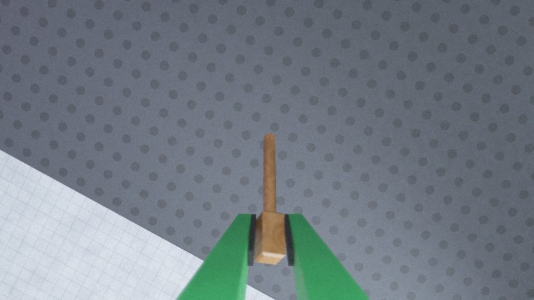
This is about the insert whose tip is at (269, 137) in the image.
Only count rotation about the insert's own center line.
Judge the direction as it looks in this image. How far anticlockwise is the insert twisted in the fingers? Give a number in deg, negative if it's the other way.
-19.5
